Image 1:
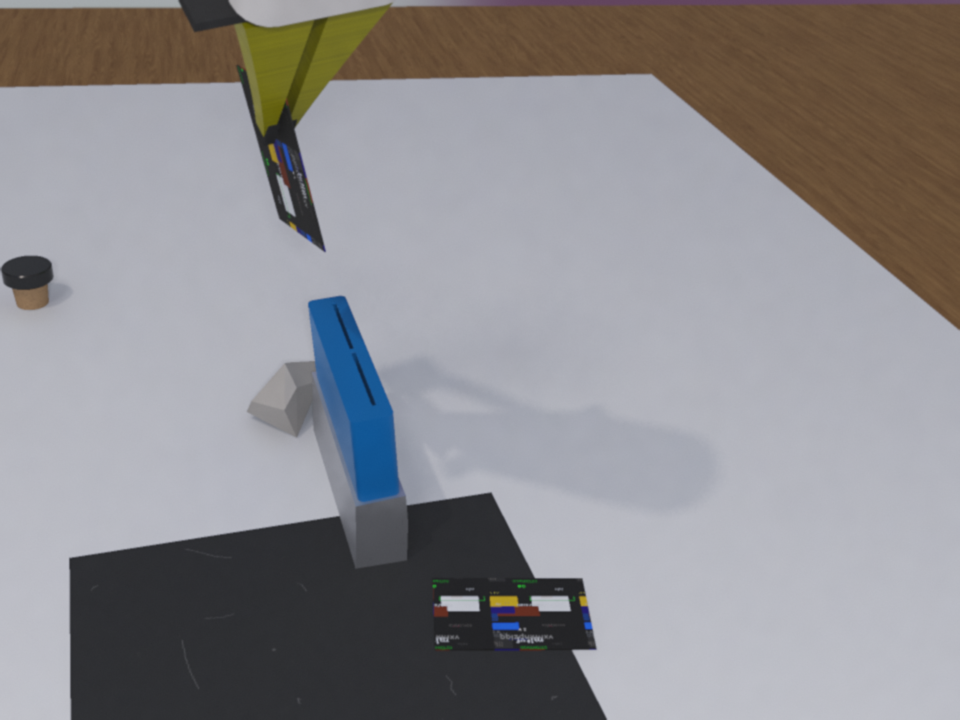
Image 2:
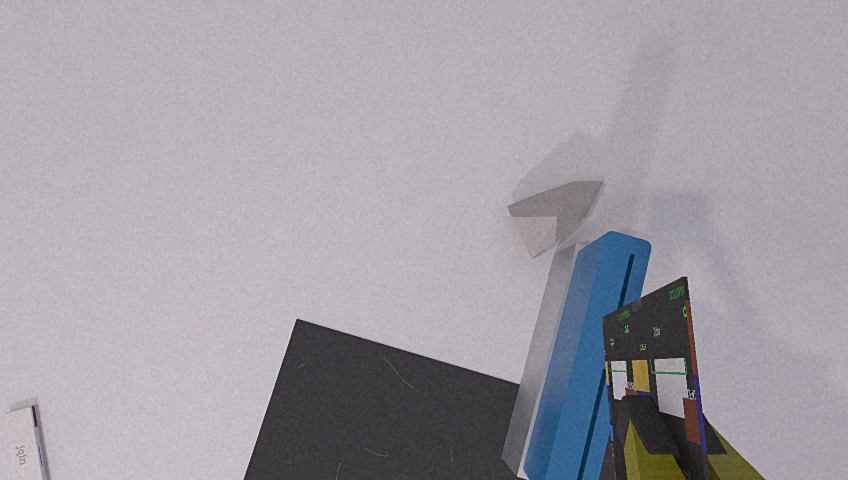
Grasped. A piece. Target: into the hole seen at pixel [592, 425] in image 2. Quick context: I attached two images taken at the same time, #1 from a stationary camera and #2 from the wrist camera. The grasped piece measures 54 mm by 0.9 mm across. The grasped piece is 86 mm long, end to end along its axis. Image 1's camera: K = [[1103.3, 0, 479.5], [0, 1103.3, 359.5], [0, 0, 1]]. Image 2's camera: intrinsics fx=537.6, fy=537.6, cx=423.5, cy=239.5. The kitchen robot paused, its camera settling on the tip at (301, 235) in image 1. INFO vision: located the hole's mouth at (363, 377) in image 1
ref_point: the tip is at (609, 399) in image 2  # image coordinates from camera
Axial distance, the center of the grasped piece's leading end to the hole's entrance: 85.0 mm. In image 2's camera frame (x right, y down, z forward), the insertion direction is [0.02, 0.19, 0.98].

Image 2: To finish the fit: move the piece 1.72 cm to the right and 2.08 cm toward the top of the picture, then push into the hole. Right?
No. That move goes the wrong way. Tilt the piece's tail end 7° to the right and 2° toward the bottom of the picture, pivoting on its tip. Twist it 17° clockwise, as seen from its tail end. Move the piece 1.72 cm to the right and 2.08 cm toward the bottom of the picture. Then slide it straight in.
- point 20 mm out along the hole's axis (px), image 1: (360, 347)
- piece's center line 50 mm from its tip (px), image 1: (278, 146)
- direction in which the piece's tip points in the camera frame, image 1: [0.14, 0.81, 0.56]
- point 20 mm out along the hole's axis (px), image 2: (605, 432)
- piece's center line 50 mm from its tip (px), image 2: (648, 411)
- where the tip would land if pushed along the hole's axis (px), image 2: (554, 380)
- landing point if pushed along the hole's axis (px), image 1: (318, 371)
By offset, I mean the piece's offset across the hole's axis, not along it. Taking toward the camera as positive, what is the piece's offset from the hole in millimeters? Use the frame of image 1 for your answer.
-11.8 mm
